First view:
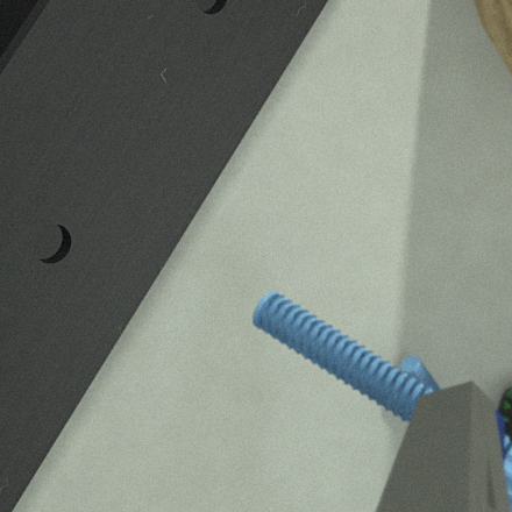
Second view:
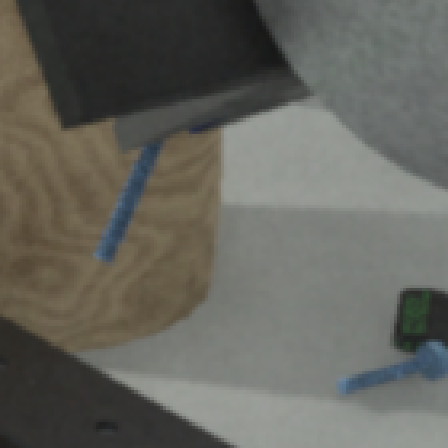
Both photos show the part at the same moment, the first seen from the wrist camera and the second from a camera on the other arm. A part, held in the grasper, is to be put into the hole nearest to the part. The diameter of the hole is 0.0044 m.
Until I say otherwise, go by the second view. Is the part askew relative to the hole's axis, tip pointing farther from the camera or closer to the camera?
closer
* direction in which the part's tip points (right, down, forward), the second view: [-0.37, 0.89, 0.26]
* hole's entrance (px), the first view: (52, 243)
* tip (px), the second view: (103, 259)
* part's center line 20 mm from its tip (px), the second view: (148, 156)
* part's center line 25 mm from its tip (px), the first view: (486, 448)
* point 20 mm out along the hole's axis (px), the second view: (110, 335)
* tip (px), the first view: (264, 307)
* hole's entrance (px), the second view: (106, 427)
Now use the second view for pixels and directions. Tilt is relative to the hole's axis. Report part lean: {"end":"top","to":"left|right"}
{"end":"top","to":"right"}
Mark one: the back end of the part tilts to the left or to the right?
right
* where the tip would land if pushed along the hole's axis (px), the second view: (97, 419)
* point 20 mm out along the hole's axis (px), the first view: (157, 294)
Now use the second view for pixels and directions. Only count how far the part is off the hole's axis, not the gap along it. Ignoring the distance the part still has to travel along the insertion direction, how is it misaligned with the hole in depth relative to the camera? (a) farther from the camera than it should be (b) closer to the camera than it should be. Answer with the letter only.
a
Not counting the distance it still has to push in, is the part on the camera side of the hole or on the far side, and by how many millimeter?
On the far side, 3 mm.
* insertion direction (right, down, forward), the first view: [-0.72, -0.29, 0.63]
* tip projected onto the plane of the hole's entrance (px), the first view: (72, 220)
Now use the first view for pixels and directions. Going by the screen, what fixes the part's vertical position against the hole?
Bring it lower
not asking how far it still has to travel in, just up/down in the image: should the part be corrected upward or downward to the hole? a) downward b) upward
a
